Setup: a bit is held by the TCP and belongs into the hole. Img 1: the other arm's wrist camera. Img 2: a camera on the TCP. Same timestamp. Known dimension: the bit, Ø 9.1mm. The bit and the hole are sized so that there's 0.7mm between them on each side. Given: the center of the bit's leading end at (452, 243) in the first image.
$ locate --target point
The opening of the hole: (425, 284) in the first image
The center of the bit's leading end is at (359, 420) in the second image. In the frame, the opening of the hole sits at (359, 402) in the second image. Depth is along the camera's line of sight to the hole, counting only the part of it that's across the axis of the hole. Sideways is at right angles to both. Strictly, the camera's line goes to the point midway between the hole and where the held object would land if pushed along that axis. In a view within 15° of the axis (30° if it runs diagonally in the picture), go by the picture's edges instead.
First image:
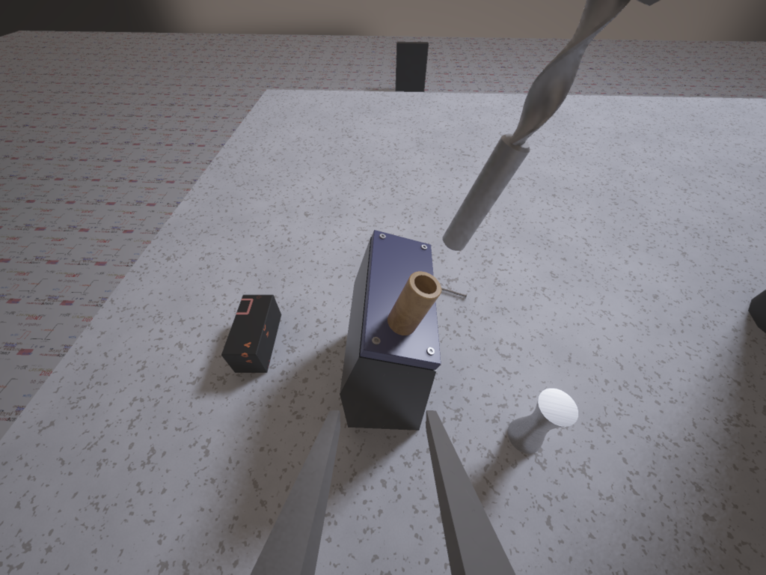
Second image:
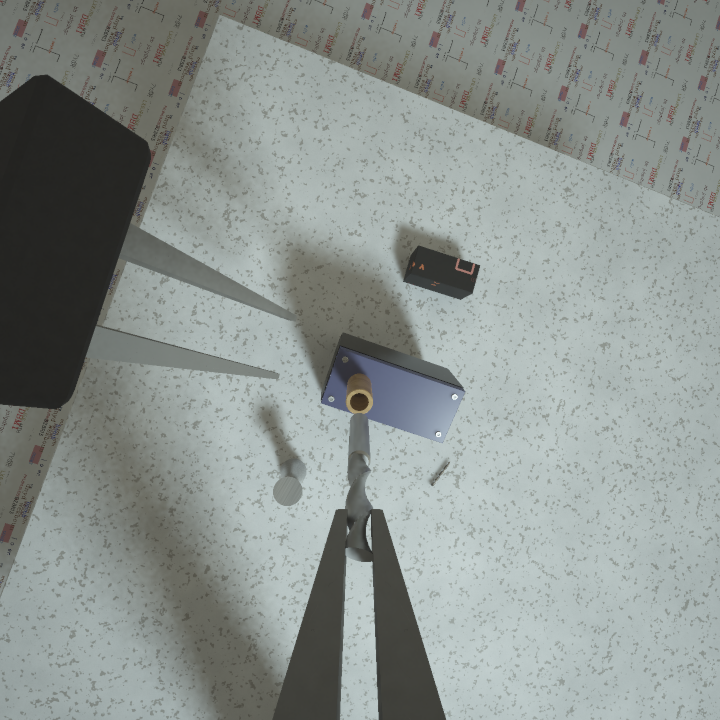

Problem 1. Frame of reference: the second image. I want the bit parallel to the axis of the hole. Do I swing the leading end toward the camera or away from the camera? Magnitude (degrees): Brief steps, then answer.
Leading end at (359, 420)
50 mm back along its center line: (359, 473)
If it were straight, that would be at (359, 473)
The difference has a component of 0.0 px away from the camera
At about 2.41 px/mm, that's 0.0 / 2.41 = 0.0 mm
Its back end leans asin(0.0 / 50) = 0° that way
Answer: 0 degrees
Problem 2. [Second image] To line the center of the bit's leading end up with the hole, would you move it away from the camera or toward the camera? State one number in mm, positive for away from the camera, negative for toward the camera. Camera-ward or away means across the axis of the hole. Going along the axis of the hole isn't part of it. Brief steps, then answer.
The second image: leading end at (359, 420), hole at (359, 402)
The first image: leading end at (452, 243), hole at (425, 284)
Let g be the gap along the axis, d the offset away from the second image's camera, and s the offset to the right in the second image
s ≈ 0.0 mm
In the second image it looks 9.2 mm out along the axis: 0.35 g + 0.94 d = 9.2
In the first image it looks 18.2 mm out along the axis: 0.73 g + 0.49 d + 0.48 s = 18.2
Solving: g = 24.5 mm, d = 0.7 mm
Answer: -0.7
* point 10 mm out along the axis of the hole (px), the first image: (435, 269)
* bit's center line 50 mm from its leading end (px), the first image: (538, 107)
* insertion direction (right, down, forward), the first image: [-0.29, 0.61, 0.74]
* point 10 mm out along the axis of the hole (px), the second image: (359, 408)
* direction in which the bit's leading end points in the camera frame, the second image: [0.00, -0.25, 0.97]
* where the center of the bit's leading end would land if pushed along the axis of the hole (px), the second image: (359, 403)
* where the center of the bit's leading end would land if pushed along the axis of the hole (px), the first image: (426, 284)
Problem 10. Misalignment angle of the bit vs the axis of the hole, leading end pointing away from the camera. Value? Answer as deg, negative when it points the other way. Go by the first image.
0
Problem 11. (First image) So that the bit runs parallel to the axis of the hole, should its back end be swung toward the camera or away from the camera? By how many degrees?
0 degrees
